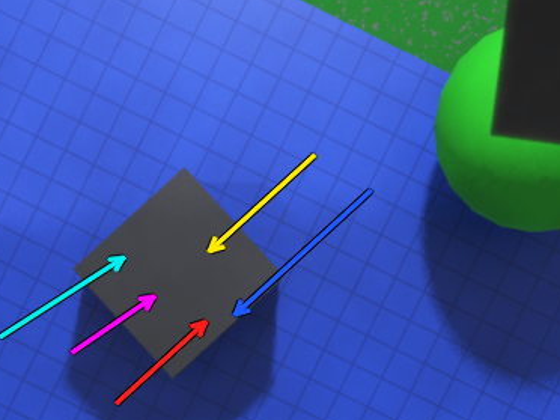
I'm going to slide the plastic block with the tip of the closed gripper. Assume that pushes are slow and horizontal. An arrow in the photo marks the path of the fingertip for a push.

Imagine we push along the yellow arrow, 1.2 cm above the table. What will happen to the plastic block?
It slides along with almost no turn.
